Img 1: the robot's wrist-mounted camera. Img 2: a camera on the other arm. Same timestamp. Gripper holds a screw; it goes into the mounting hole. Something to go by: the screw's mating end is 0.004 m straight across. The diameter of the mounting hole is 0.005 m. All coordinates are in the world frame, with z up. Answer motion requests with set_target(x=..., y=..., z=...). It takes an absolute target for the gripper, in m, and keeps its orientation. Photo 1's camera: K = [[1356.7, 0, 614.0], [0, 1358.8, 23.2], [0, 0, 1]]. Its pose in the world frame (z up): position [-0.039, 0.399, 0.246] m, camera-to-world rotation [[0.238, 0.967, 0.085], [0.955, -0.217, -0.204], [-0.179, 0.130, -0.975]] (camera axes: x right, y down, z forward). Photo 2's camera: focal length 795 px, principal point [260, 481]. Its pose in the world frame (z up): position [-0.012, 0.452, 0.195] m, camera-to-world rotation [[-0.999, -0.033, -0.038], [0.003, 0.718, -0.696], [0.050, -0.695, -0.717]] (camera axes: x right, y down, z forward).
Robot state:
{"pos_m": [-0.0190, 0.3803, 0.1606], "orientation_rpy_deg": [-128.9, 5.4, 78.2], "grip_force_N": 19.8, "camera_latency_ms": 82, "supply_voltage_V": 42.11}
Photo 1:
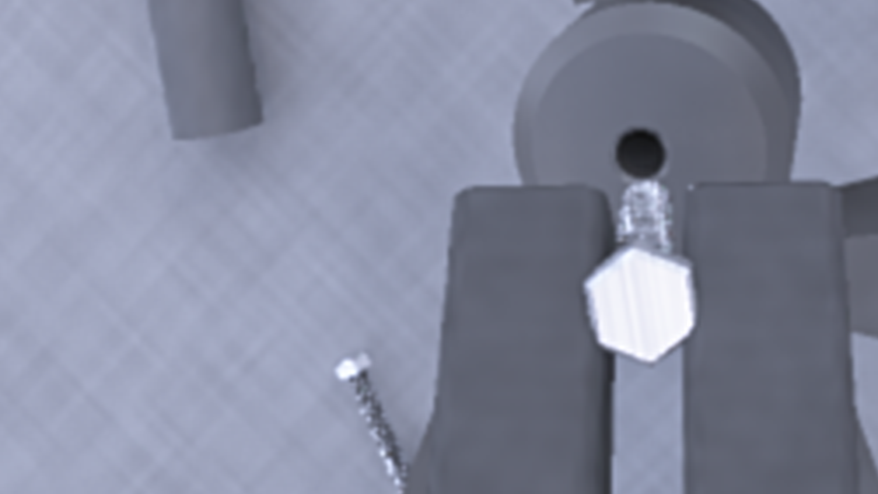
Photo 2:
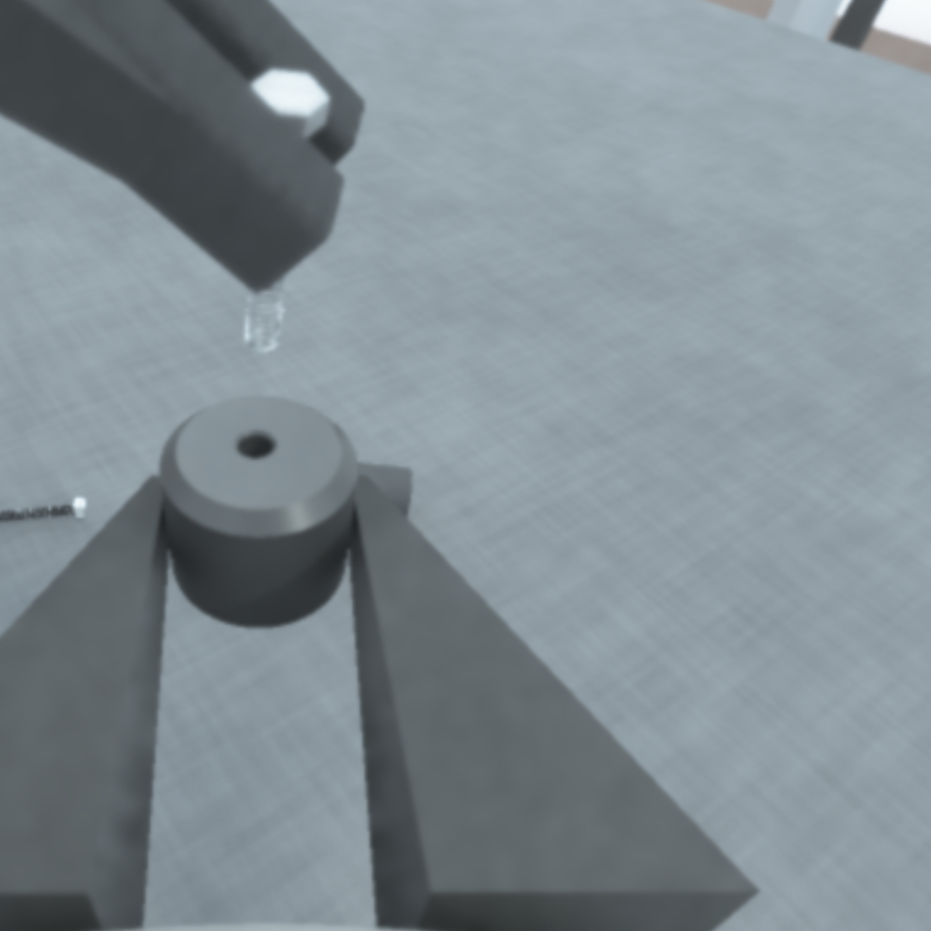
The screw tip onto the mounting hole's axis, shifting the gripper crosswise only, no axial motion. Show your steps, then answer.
Now at [-0.0190, 0.3803, 0.1606]
Move by [0.0008, -0.0040, -0.0001]
x: -0.0190 + 0.0008 = -0.0182
y: 0.3803 - 0.0040 = 0.3763
z: 0.1606 - 0.0001 = 0.1605
Answer: set_target(x=-0.0182, y=0.3763, z=0.1605)
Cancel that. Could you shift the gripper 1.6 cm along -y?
set_target(x=-0.0190, y=0.3643, z=0.1606)
